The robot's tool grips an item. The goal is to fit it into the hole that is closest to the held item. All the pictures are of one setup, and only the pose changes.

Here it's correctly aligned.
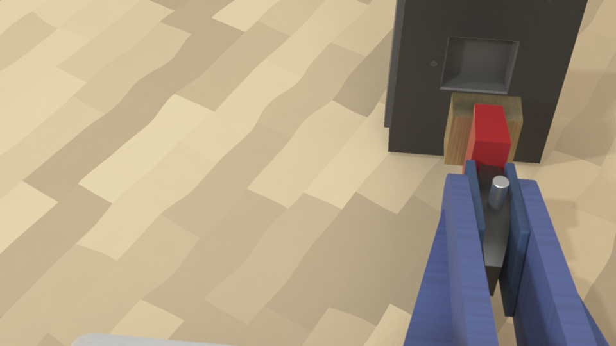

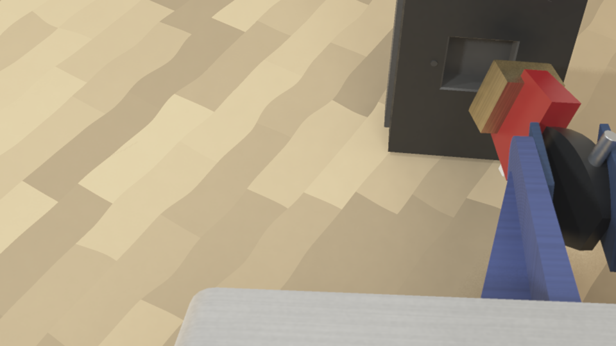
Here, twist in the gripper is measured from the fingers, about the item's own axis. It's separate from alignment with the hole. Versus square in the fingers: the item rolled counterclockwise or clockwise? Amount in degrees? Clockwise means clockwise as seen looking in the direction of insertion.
clockwise, 19 deg
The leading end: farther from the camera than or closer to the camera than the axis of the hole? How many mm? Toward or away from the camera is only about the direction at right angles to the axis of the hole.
closer, 1 mm
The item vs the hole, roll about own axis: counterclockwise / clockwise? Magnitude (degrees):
clockwise, 15 deg
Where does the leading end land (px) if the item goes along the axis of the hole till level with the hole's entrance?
[506, 59]
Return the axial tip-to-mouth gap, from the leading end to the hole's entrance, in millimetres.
11 mm

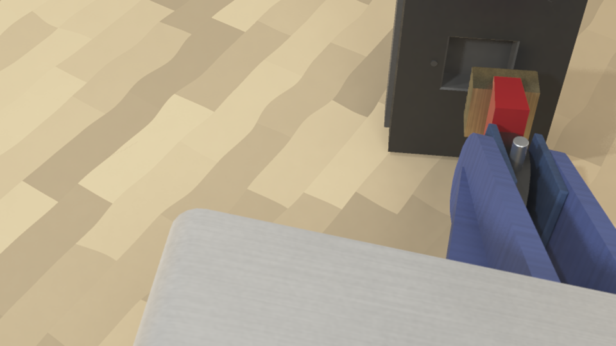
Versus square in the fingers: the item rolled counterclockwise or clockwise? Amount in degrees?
counterclockwise, 11 deg
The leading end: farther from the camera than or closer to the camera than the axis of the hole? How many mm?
farther, 5 mm
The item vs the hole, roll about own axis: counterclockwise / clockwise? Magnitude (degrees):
0 deg
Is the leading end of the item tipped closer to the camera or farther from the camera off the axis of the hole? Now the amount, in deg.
farther, 2 deg
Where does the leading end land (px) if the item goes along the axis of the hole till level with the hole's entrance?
[498, 76]
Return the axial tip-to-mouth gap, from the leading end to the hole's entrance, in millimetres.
7 mm

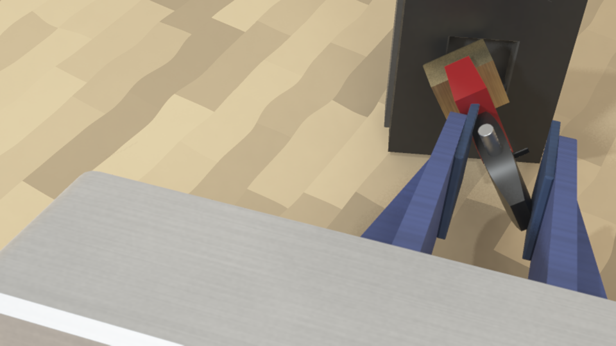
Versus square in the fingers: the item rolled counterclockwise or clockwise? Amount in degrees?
counterclockwise, 25 deg
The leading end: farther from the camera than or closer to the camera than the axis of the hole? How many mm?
closer, 1 mm
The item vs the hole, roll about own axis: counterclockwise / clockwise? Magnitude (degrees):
counterclockwise, 25 deg
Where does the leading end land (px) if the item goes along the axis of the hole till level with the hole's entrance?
[460, 64]
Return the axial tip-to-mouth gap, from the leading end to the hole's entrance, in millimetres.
3 mm

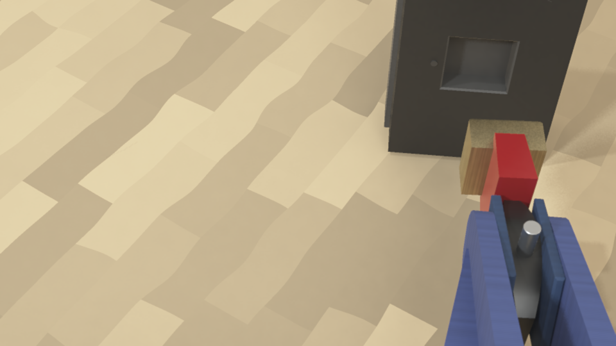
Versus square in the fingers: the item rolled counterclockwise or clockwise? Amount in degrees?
0 deg
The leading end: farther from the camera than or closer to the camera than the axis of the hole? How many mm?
closer, 6 mm
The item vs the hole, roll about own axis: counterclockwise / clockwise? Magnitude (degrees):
0 deg
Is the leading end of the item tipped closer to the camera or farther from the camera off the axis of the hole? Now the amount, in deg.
closer, 3 deg
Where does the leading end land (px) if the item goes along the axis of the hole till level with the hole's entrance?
[492, 47]
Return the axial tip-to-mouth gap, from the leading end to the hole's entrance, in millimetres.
38 mm
